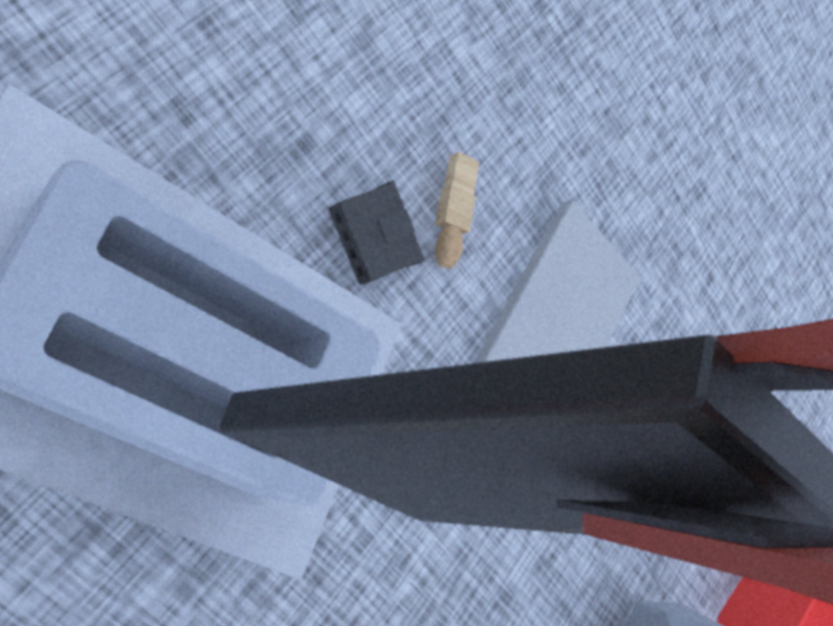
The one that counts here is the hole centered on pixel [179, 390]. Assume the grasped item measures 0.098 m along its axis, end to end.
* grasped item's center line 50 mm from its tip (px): (514, 463)
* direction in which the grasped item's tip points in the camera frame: [-0.69, 0.07, 0.72]
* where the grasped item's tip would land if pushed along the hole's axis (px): (278, 458)
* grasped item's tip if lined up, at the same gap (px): (225, 384)
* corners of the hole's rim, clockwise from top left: (63, 308), (296, 421), (279, 460), (39, 352)
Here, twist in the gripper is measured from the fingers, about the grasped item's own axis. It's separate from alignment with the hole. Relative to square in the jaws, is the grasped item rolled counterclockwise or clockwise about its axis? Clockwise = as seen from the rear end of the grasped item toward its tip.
clockwise
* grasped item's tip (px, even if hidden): (335, 462)
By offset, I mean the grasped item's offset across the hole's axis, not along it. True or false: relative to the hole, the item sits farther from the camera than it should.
True
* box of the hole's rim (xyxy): [39, 308, 296, 460]
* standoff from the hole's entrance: 29.1 mm
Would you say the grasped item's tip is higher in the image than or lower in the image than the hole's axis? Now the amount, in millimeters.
lower, 16.0 mm
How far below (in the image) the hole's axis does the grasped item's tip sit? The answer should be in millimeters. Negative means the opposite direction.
16.0
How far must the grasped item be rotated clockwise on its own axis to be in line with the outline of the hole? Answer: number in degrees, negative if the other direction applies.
1
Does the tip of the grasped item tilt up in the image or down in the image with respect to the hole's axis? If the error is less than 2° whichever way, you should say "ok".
ok
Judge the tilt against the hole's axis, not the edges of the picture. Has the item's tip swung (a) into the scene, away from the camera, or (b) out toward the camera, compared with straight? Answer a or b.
b
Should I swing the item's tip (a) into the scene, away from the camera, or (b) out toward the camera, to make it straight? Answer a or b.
a
